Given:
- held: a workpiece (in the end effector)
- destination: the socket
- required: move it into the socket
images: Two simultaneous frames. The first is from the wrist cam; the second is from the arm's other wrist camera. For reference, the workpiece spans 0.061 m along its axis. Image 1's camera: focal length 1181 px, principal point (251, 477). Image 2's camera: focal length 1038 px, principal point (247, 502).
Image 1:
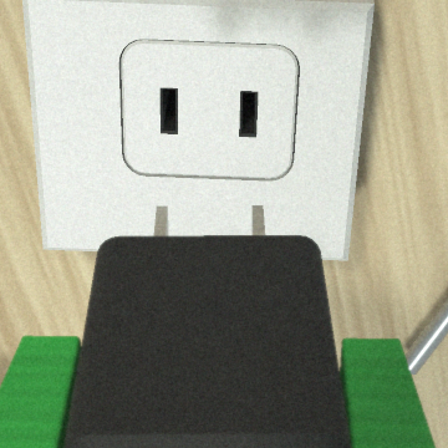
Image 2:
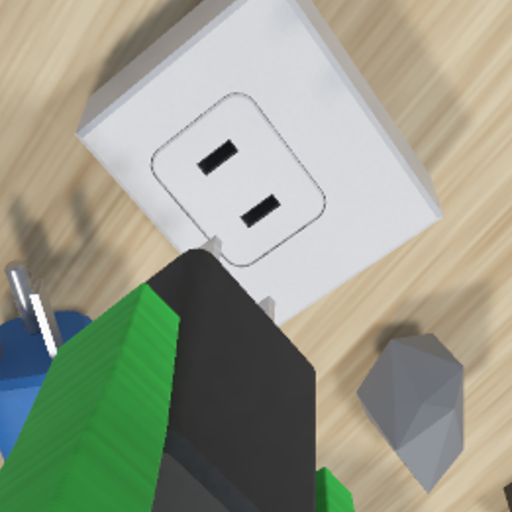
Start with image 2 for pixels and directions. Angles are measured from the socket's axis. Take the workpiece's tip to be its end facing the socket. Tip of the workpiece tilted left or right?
Right
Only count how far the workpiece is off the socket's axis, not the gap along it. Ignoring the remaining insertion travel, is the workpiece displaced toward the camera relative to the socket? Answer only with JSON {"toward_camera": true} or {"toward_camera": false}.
{"toward_camera": true}
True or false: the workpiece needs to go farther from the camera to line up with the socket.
True
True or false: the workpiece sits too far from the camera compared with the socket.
False
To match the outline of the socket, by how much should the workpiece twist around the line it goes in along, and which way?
Clockwise, 2°.
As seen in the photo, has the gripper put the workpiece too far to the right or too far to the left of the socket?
It has put it too far to the left.
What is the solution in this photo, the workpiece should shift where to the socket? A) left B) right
B
